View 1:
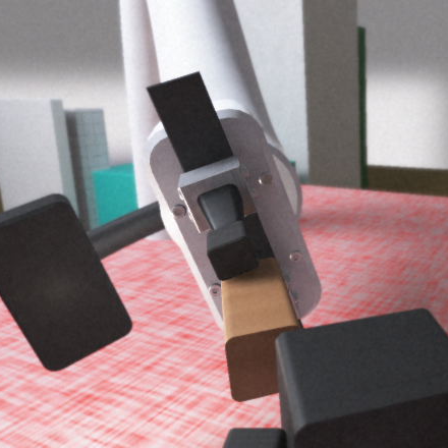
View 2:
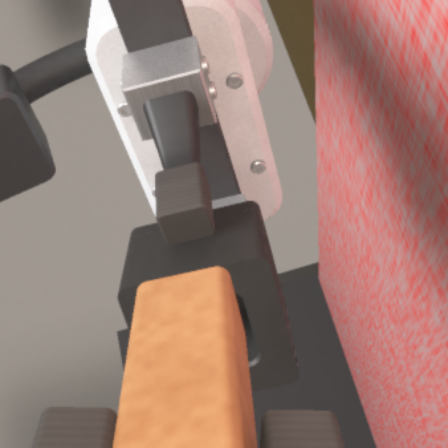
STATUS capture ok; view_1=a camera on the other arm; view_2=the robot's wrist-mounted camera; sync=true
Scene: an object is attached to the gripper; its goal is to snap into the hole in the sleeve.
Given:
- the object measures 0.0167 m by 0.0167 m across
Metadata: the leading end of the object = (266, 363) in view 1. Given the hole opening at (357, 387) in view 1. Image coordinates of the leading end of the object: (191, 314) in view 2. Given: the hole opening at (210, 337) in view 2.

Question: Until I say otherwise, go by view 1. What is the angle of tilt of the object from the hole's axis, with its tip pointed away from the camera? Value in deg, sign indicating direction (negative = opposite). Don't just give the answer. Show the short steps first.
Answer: Tip at (266, 363)
30 mm back along its center line: (255, 301)
If it were straight, that would be at (256, 299)
The difference has a component of 1.1 px further from the camera
At about 3.2 px/mm, that's 1.1 / 3.2 = 0.3 mm
Its tail end leans asin(0.3 / 30) = 1° that way, so its tip points nearer to the camera
Final answer: -1

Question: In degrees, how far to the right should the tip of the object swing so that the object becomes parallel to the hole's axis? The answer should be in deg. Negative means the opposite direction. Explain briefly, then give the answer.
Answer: Tip at (266, 363)
30 mm back along its center line: (255, 301)
If it were straight, that would be at (256, 299)
The difference has a component of 2.3 px to the left
At about 3.76 px/mm, that's 2.3 / 3.76 = 0.6 mm
Its tail end leans asin(0.6 / 30) = 1° that way, so its tip points to the right
Final answer: -1

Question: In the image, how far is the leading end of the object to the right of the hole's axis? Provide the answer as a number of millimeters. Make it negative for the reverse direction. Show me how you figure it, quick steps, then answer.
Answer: Tip at (266, 363), hole at (357, 387)
Gap along the axis ≈ 15.2 mm
Pushed straight in, it lands at (274, 409)
Its miss has a component of 86.9 px to the left
Scale that way ≈ 5.15 px/mm
Offset = 86.9 / 5.15 = 16.9 mm
Final answer: -16.9

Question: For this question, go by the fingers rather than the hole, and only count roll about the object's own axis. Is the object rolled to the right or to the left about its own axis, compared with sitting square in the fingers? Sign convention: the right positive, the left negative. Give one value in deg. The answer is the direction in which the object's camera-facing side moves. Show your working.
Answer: Across its tip, its midline runs from (228, 372) to (304, 355)
Square in the fingers, that would run from (230, 380) to (302, 347)
So it's rolled about 15° to the right
Final answer: 15

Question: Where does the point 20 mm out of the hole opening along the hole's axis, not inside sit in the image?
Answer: (336, 334)

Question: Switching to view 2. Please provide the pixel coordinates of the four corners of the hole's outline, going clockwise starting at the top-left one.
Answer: (158, 311), (240, 293), (260, 361), (181, 379)

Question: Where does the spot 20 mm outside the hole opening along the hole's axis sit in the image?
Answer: (211, 410)

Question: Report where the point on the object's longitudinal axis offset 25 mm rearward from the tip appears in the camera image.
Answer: (190, 421)

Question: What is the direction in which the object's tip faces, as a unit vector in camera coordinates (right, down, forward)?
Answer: [0.00, -0.30, 0.95]

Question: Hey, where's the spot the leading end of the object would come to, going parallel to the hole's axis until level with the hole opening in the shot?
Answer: (193, 267)

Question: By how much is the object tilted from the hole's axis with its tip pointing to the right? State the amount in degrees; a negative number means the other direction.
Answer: -1
